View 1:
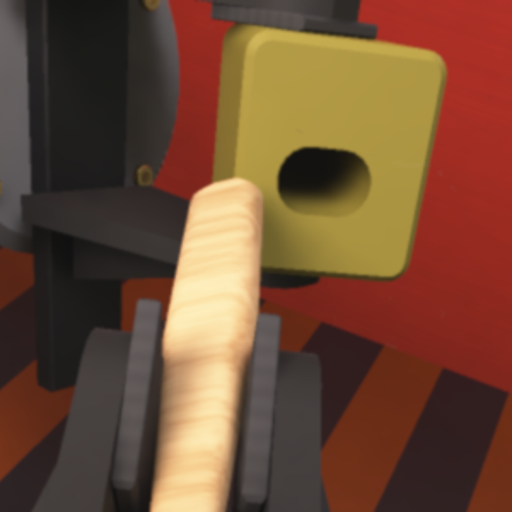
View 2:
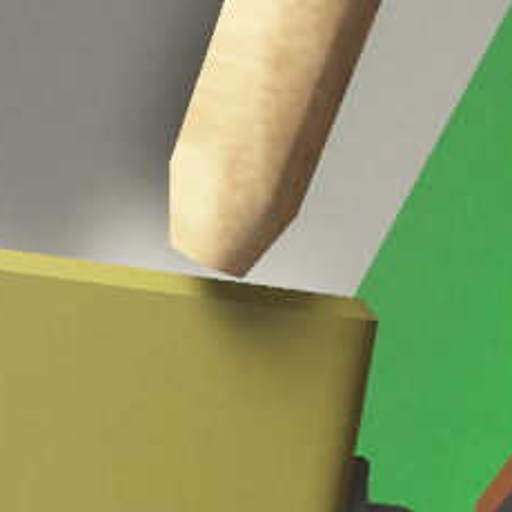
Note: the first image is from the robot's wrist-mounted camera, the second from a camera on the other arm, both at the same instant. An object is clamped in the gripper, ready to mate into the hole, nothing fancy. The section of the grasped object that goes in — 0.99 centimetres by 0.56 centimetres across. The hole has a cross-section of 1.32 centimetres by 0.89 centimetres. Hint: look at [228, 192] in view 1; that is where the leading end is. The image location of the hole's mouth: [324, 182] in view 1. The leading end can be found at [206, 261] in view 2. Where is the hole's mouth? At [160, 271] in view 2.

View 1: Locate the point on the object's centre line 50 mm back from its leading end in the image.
[198, 427]
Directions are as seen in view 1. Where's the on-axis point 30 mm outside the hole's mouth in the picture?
[376, 237]
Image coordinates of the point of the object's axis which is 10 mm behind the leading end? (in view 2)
[275, 69]
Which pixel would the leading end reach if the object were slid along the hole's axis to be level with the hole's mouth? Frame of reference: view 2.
[204, 276]
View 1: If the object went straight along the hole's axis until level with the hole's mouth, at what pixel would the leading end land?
[227, 191]
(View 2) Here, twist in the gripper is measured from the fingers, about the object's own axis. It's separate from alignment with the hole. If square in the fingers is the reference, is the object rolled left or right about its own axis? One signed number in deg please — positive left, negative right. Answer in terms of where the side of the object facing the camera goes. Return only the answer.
-21.1
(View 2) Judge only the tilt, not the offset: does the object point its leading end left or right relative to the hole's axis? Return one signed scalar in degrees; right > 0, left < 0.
-13.4
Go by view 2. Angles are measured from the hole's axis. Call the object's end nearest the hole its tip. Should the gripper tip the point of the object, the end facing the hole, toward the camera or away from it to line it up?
Toward the camera
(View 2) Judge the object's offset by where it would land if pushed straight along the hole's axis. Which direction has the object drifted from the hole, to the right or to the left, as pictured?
It has drifted to the right.
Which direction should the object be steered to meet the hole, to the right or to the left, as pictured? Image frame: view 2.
It should be steered to the left.
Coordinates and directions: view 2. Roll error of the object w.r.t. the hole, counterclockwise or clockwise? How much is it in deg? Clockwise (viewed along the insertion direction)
counterclockwise, 21.1 deg
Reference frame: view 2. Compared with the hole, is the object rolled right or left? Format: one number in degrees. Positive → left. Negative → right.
-21.1
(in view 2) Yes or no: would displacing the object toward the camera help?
No
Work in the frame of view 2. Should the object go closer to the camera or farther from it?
Farther
